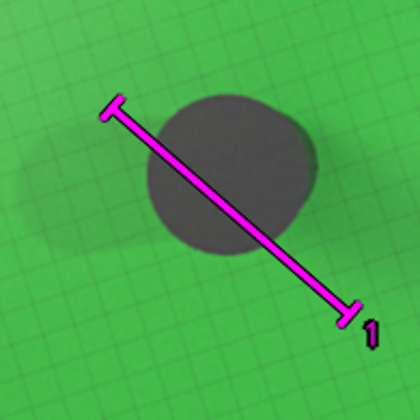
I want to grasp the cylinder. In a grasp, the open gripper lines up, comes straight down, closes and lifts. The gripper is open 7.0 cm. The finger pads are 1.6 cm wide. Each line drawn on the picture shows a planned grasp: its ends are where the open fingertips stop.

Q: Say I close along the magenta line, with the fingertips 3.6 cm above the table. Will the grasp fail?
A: No.
